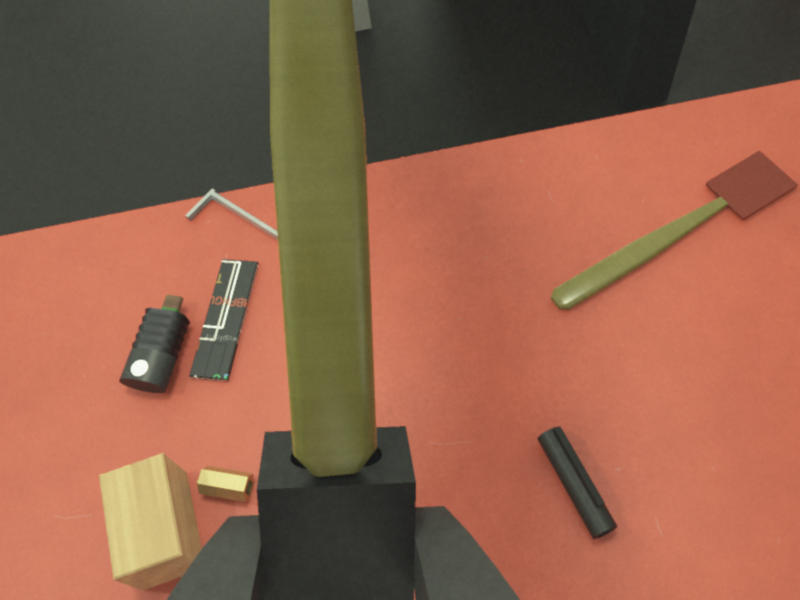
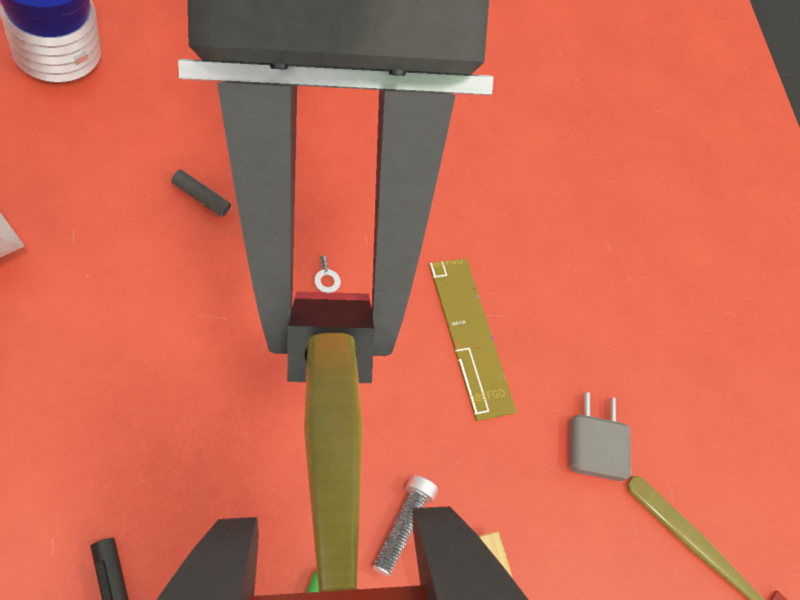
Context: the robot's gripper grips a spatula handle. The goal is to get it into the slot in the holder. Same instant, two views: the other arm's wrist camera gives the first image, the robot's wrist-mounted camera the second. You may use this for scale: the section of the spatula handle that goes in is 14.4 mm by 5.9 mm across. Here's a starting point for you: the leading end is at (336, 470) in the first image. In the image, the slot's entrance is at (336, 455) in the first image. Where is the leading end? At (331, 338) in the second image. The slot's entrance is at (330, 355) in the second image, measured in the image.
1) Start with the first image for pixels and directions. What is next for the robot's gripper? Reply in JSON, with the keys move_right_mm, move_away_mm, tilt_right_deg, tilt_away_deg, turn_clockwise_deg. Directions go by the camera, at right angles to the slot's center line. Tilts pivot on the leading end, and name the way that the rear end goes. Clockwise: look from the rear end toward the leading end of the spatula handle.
{"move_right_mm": 0.1, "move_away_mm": 5.9, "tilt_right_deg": 1, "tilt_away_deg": -5, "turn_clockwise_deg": 3}

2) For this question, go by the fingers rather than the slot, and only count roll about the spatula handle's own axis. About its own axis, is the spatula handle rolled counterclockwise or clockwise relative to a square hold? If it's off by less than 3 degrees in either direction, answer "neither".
neither
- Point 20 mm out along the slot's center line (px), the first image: (333, 355)
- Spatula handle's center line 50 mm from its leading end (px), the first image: (320, 179)
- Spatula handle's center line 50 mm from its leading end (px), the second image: (333, 413)
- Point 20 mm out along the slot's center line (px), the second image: (329, 376)
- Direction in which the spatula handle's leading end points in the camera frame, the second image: [-0.09, -0.33, 0.94]
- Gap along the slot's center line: 0.9 mm
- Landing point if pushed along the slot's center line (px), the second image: (331, 337)
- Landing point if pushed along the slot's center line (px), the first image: (336, 474)

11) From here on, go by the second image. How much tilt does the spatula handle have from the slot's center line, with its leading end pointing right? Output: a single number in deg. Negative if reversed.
-1.4
